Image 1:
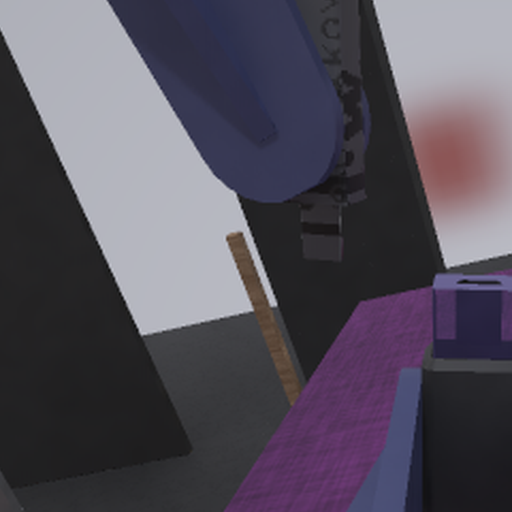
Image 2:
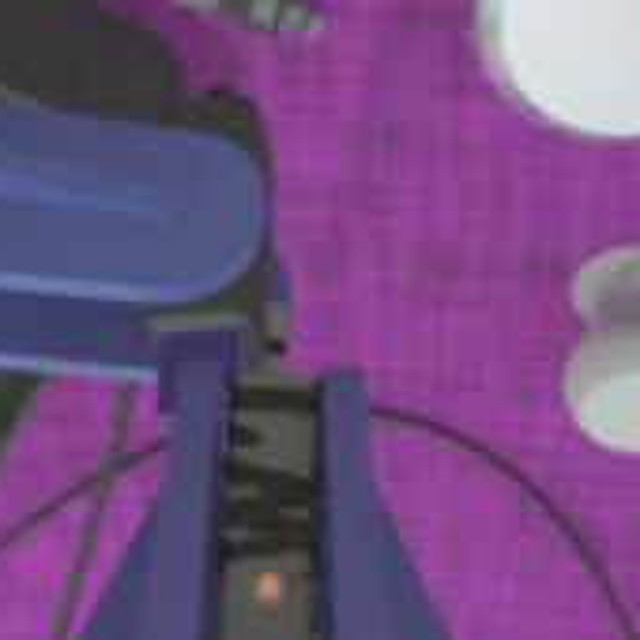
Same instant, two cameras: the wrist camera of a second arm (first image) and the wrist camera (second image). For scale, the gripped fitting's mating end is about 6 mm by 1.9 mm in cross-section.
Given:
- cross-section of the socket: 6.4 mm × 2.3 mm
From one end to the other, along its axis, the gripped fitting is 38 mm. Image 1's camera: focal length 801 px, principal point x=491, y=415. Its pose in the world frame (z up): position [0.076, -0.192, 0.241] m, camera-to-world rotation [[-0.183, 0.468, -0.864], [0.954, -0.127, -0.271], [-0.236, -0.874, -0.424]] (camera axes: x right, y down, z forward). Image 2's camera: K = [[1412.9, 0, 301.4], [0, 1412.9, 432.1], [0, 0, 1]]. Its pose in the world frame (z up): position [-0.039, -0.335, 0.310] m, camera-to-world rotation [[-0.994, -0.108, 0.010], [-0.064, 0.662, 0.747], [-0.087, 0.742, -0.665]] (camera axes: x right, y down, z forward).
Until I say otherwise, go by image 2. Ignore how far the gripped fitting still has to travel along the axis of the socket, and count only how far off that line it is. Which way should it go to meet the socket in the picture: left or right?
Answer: Left
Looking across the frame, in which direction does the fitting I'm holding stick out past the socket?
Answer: To the right.
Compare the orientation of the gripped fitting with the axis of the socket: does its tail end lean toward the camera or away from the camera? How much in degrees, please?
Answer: 0°
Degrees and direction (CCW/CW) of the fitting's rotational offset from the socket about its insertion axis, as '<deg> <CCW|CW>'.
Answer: 13 CW
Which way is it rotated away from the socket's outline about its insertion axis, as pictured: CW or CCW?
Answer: CW
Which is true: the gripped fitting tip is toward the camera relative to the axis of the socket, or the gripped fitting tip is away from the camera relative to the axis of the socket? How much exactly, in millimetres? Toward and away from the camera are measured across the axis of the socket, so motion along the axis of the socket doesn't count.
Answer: toward, 25 mm
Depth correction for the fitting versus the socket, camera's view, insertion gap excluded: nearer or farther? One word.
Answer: farther
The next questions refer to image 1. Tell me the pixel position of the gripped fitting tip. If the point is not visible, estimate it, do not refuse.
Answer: x=324, y=258
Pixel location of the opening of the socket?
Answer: x=479, y=282
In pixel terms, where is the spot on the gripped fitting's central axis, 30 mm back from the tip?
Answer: x=312, y=36
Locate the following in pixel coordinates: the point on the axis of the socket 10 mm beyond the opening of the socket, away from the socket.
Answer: x=481, y=207
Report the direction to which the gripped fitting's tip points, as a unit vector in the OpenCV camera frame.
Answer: [-0.03, 0.91, 0.41]
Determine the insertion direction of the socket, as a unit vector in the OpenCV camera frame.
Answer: [-0.03, 0.92, 0.40]
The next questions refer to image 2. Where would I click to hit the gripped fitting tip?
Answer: x=276, y=319
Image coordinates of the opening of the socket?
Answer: x=206, y=438
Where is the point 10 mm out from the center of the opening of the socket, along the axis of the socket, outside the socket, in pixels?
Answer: x=202, y=524
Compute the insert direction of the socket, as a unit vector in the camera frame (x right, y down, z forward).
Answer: [0.01, -0.89, 0.46]
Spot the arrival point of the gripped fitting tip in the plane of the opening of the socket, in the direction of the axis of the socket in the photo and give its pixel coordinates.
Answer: x=276, y=318
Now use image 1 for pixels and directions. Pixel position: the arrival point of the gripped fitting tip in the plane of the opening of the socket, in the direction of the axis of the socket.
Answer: x=325, y=259
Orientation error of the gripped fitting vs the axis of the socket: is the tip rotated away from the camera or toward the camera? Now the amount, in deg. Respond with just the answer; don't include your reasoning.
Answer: away, 1°
